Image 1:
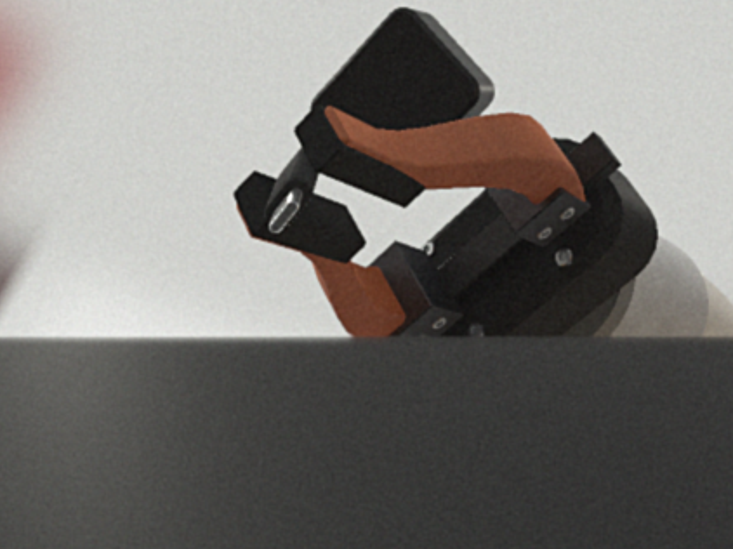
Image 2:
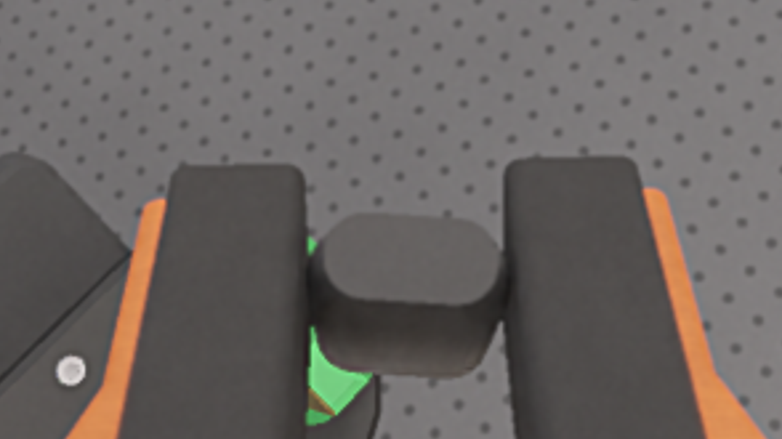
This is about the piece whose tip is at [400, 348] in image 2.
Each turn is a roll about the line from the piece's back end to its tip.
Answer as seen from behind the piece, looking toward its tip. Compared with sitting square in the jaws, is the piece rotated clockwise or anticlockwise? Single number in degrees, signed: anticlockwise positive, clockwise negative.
-5

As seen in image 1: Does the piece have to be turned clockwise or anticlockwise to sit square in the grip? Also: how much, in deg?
Clockwise, 5°
